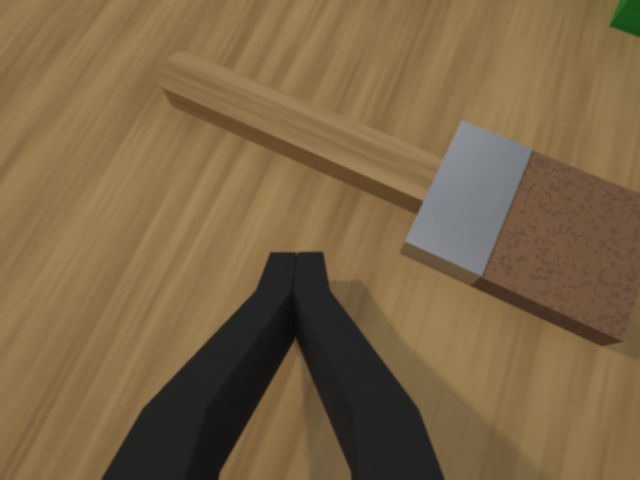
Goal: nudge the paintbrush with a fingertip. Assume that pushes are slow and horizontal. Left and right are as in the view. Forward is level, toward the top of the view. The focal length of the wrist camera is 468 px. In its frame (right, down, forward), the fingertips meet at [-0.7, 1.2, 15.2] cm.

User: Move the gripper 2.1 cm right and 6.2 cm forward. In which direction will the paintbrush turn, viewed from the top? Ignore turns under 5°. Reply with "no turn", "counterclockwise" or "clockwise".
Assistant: clockwise

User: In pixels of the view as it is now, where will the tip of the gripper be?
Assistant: [358, 113]

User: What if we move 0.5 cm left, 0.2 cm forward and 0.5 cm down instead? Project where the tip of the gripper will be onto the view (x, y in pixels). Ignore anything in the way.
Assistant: [284, 274]

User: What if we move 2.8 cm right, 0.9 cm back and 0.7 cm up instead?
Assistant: [388, 300]

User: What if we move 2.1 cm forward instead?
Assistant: [298, 216]

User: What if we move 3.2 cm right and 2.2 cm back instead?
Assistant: [401, 346]
